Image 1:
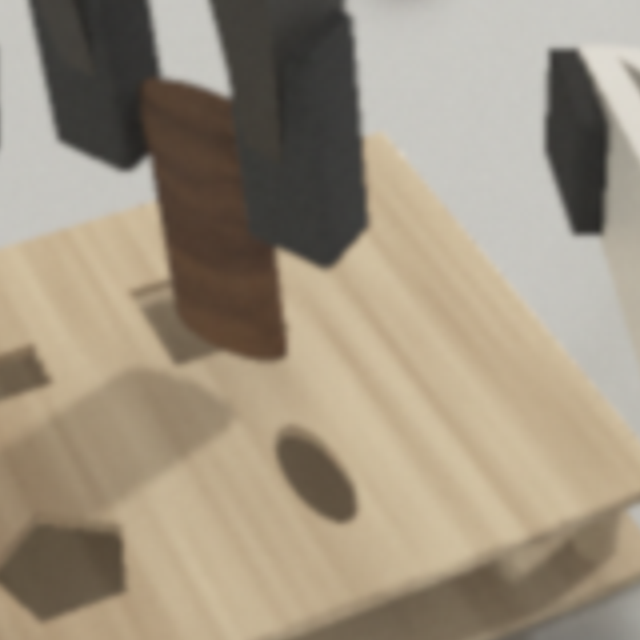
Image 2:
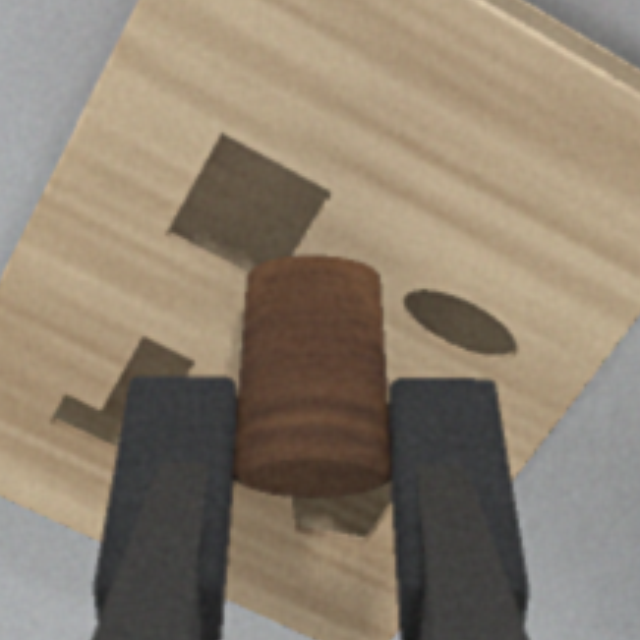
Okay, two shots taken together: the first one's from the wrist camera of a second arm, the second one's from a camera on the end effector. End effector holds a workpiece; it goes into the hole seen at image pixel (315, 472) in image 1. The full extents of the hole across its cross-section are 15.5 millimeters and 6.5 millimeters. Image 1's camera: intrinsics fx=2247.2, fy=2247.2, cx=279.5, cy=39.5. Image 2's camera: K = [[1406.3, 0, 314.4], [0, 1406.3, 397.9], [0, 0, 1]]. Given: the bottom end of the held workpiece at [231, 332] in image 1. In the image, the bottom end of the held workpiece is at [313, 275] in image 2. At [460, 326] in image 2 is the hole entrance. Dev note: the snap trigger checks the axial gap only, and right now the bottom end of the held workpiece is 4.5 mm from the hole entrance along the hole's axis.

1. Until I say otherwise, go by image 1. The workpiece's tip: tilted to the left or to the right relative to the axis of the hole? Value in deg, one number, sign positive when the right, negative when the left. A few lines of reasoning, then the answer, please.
Tip at [231, 332]
30 mm back along its center line: [203, 140]
If it were straight, that would be at [221, 116]
The difference has a component of 18.4 px to the left
At about 9.77 px/mm, that's 18.4 / 9.77 = 1.9 mm
Its back end leans asin(1.9 / 30) = 4° that way, so its tip points to the right
So: 4
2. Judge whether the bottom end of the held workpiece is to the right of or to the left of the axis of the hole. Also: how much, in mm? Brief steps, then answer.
Tip at [231, 332], hole at [315, 472]
Gap along the axis ≈ 4.5 mm
Pushed straight in, it lands at [233, 362]
Its miss has a component of 78.9 px to the left
Scale that way ≈ 9.2 px/mm
Offset = 78.9 / 9.2 = 8.6 mm
So: Left, 8.6 mm
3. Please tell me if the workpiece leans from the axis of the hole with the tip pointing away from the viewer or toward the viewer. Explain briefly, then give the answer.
Tip at [231, 332]
30 mm back along its center line: [203, 140]
If it were straight, that would be at [221, 116]
The difference has a component of 21.7 px toward the viewer
At about 5.94 px/mm, that's 21.7 / 5.94 = 3.7 mm
Its back end leans asin(3.7 / 30) = 7° that way, so its tip points away from the viewer
So: Away
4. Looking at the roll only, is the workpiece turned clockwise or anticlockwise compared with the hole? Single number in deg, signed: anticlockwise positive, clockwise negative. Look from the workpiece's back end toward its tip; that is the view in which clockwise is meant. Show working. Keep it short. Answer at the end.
Across its tip, its midline runs from [184, 308] to [280, 357]
Matched to the hole, that would run from [207, 292] to [257, 373]
So it's rolled about 29° anticlockwise
So: 29
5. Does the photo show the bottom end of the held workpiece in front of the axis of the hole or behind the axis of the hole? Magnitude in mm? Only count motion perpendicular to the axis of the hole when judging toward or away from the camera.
Behind, 17.2 mm
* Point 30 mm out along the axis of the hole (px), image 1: [311, 256]
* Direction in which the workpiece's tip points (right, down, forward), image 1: [0.08, 0.74, 0.67]
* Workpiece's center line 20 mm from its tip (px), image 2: [312, 381]
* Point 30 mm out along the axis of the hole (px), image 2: [479, 462]
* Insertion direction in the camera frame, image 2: [0.03, -0.50, 0.87]
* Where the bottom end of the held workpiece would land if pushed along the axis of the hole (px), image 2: [314, 258]
